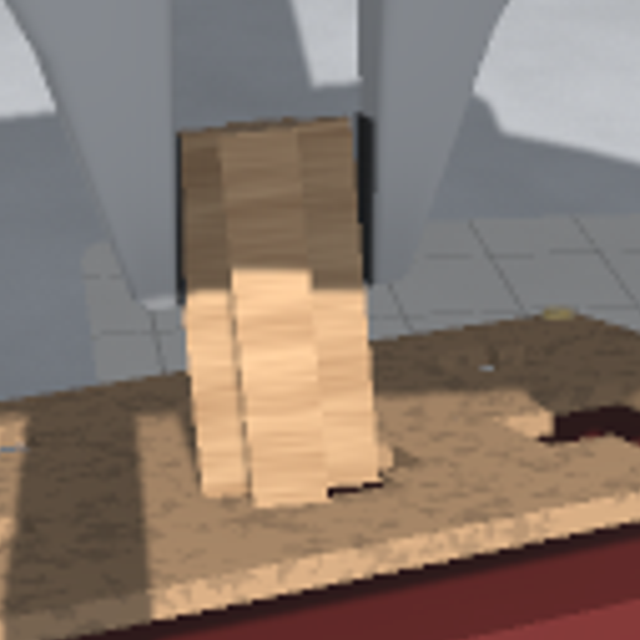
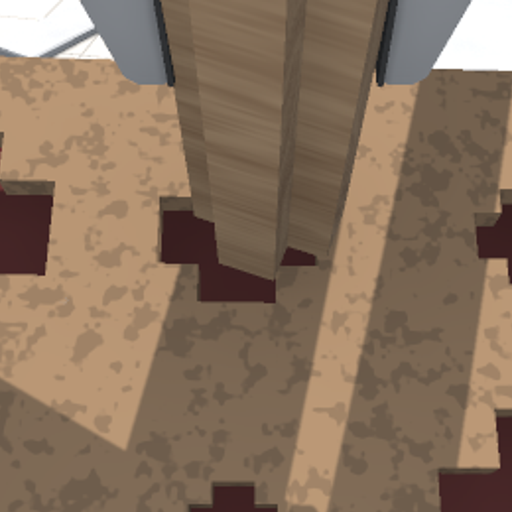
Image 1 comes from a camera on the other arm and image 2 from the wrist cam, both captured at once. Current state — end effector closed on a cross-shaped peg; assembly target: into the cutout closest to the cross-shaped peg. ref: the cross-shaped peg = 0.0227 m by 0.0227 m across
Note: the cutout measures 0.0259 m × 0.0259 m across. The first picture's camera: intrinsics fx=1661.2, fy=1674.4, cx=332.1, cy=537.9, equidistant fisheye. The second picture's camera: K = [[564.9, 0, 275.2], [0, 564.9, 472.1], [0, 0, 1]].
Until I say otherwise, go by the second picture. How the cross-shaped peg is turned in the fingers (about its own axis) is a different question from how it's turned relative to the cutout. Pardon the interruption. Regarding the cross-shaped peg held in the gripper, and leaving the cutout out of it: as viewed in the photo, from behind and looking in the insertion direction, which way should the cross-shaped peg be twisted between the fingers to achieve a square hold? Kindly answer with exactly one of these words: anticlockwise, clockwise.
anticlockwise
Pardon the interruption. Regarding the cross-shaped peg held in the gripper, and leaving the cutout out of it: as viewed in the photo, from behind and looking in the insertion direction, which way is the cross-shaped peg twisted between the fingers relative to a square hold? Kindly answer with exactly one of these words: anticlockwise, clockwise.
clockwise
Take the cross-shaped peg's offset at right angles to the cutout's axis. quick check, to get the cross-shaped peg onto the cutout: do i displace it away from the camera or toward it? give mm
toward the camera, 3.0 mm
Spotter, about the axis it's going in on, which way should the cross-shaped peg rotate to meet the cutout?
Counterclockwise
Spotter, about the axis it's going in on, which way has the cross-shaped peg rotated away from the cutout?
Clockwise
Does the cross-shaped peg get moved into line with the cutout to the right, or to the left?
left
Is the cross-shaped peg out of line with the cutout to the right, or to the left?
right
